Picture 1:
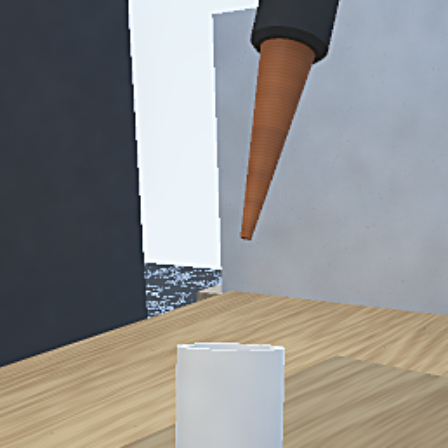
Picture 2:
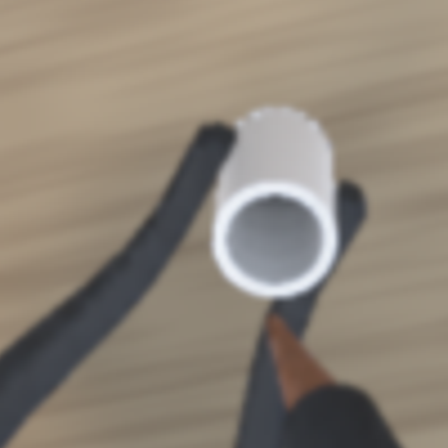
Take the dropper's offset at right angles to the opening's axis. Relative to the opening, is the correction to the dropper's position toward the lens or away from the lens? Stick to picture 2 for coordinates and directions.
Toward the lens

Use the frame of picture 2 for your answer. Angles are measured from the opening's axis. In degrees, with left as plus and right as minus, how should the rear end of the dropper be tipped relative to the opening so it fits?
+13°
